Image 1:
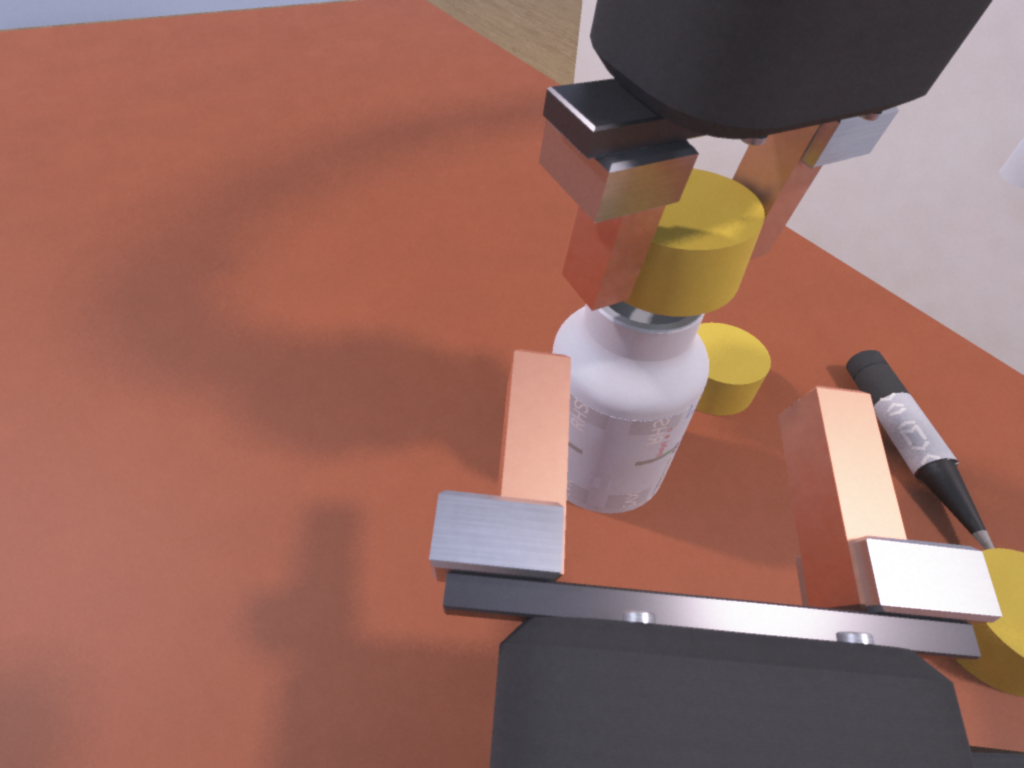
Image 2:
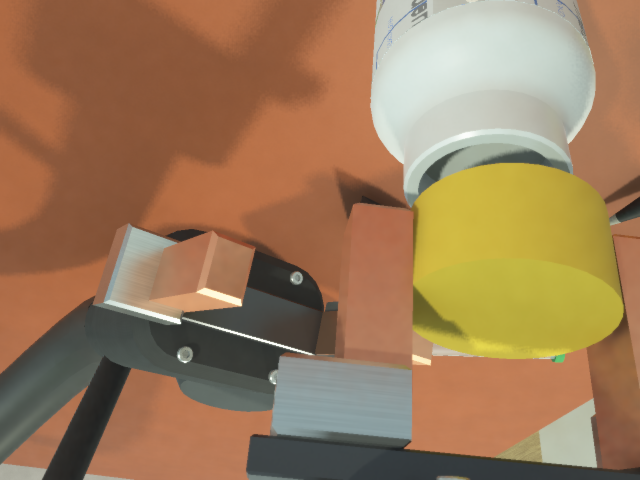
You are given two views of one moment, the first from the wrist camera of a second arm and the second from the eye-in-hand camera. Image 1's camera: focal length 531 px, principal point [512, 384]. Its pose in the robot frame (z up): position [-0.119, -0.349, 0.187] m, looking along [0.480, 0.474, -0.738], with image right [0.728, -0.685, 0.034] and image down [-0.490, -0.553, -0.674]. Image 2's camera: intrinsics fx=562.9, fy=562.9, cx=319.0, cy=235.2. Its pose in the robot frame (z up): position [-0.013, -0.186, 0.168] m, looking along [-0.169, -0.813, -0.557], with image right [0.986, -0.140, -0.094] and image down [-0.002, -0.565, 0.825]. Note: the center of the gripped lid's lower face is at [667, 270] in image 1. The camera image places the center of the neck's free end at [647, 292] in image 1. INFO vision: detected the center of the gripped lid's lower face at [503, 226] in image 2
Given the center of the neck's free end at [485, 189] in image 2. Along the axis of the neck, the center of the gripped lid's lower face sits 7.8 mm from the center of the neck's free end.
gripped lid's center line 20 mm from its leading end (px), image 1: [682, 209]
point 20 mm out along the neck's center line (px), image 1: [663, 234]
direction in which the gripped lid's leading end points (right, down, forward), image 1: [0.02, 0.65, 0.76]
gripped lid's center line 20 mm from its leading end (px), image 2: [505, 309]
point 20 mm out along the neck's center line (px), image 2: [492, 268]
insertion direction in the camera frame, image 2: [0.09, -0.82, 0.56]
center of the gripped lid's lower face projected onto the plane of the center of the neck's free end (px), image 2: [499, 197]
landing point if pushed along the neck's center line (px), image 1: [661, 292]
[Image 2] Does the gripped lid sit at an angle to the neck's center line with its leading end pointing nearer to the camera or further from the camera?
further
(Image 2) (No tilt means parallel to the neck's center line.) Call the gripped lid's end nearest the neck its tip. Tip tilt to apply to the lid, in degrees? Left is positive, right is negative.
+3°
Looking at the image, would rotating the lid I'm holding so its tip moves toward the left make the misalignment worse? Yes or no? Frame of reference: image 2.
No
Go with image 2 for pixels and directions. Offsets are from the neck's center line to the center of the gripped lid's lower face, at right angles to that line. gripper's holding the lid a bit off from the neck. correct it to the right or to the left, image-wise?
to the left
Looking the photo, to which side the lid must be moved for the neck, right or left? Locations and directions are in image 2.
Left
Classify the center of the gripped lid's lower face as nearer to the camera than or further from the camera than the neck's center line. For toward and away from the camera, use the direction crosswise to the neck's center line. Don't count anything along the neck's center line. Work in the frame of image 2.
further
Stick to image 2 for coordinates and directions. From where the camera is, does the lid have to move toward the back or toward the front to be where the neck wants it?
front
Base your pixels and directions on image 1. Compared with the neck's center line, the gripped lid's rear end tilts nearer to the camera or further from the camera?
nearer
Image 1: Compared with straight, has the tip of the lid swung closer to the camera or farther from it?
farther
